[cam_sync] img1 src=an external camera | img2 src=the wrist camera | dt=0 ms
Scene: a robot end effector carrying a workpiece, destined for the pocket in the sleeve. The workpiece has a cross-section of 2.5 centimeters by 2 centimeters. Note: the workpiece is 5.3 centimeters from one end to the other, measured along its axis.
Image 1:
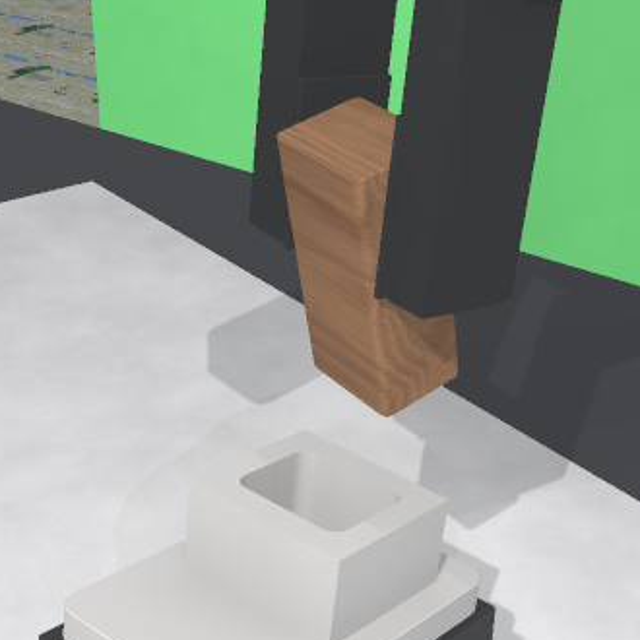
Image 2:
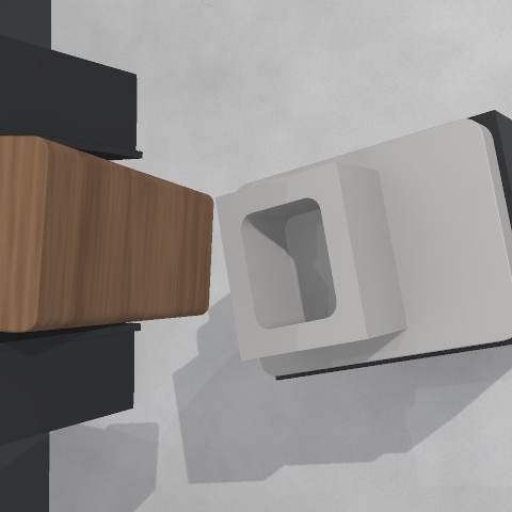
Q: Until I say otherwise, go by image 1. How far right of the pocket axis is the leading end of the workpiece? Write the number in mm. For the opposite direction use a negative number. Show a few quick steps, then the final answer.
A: Tip at (385, 368), pocket at (320, 489)
Gap along the axis ≈ 26.9 mm
Pushed straight in, it lands at (370, 482)
Its miss has a component of 48.7 px right
Scale that way ≈ 4.72 px/mm
Offset = 48.7 / 4.72 = 10.3 mm
Answer: 10.3

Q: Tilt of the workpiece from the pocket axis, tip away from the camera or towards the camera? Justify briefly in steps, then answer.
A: If it were straight, the workpiece would be seen about 66° from end-on
It's seen about 51° from end-on
Its tail end leans 66 - 51 = 15° towards the camera, so its tip points away from the camera
Answer: Away

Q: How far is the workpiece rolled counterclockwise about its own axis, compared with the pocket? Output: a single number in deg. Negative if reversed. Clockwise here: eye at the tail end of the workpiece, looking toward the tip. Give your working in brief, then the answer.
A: Across its tip, its midline runs from (347, 391) to (422, 346)
Matched to the pocket, that would run from (354, 395) to (415, 343)
So it's rolled about 12° clockwise
Answer: -12

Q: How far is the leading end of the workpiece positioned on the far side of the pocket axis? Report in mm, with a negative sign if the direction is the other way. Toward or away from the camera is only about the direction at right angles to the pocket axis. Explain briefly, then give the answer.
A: Image 1: tip at (385, 368), pocket at (320, 489)
Image 2: tip at (165, 253), pocket at (287, 264)
Let g be the gap along the axis, d the offset away from image 1's camera, and s the offset to the right in image 1
s ≈ 10.3 mm
In image 1 it looks 25.9 mm out along the axis: 0.87 g + 0.49 d - 0.01 s = 25.9
In image 2 it looks -3.4 mm across the axis (down is positive): 0.71 d - 0.7 s = -3.4
Solving: g = 26.9 mm, d = 5.4 mm
Answer: 5.4

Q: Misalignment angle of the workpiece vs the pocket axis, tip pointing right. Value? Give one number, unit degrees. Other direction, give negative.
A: 11
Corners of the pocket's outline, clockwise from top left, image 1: (232, 480), (306, 447), (407, 497), (335, 536)
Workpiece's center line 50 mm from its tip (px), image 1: (359, 153)
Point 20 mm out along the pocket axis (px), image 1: (330, 403)
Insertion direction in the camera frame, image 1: [-0.12, 0.90, 0.41]
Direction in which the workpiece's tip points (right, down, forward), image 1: [0.10, 0.77, 0.64]
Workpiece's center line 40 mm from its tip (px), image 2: (37, 239)
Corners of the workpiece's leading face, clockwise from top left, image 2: (122, 193), (214, 194), (208, 315), (115, 313)
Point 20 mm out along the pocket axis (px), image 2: (230, 267)
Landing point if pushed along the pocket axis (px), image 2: (248, 252)

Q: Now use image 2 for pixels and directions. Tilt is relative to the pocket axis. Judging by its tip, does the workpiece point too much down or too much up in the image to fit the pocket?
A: down

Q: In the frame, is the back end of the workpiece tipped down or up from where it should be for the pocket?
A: up
